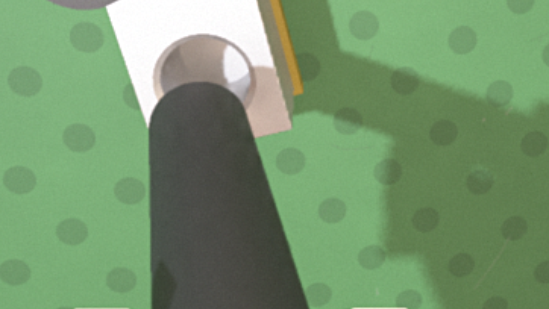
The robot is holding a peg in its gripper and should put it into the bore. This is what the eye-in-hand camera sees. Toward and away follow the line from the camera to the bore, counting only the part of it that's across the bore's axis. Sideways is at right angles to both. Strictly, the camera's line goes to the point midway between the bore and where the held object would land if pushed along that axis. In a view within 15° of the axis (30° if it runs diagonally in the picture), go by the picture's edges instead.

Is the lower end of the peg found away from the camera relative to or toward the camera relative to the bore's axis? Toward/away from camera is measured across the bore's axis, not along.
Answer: Away
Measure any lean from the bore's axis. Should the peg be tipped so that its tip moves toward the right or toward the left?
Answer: Its tip should move toward the right.
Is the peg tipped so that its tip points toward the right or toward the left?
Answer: Its tip points toward the left.
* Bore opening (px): (204, 82)
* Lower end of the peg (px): (199, 126)
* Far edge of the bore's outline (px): (189, 120)
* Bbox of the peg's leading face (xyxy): [148, 81, 247, 168]
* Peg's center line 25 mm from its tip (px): (206, 167)
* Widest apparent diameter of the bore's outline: 91 px
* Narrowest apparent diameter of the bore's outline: 82 px
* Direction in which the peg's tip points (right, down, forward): [-0.34, -0.32, 0.88]
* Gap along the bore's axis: 33.1 mm
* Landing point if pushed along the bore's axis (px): (213, 88)
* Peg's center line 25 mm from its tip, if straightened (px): (185, 163)
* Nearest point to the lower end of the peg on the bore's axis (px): (189, 119)
